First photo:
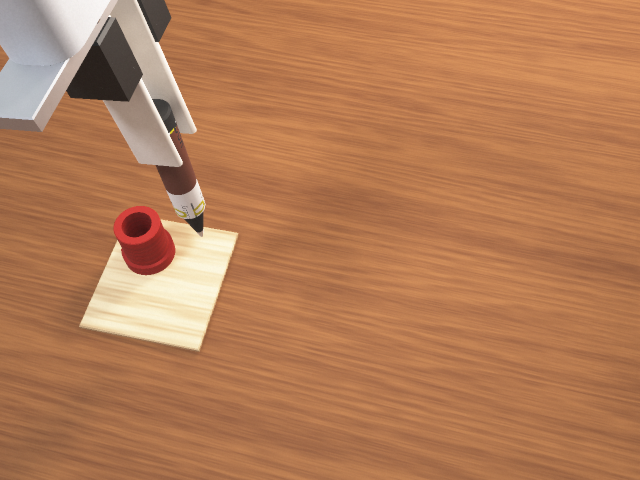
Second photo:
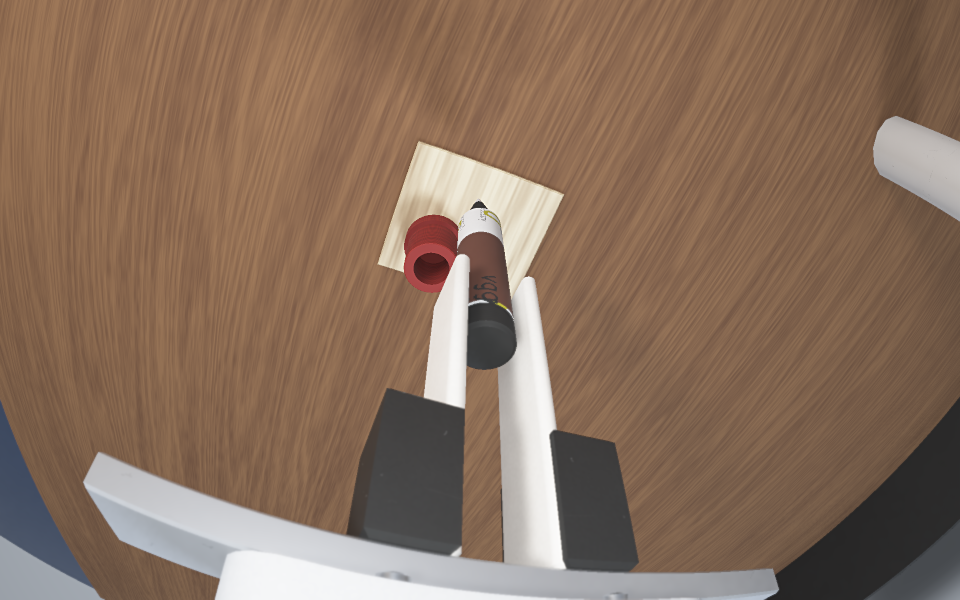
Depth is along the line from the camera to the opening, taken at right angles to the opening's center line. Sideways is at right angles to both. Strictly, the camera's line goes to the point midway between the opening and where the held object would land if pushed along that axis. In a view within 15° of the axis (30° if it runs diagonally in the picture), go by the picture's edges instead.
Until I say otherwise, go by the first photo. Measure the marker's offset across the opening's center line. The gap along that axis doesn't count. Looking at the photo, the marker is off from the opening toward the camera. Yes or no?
Yes
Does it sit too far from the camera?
No.
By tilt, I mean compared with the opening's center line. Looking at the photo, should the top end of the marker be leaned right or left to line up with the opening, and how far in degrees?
Right, 2°
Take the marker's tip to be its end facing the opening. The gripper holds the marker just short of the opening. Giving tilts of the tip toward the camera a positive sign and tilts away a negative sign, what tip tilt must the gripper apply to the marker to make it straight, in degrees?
-2°
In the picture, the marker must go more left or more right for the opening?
More left
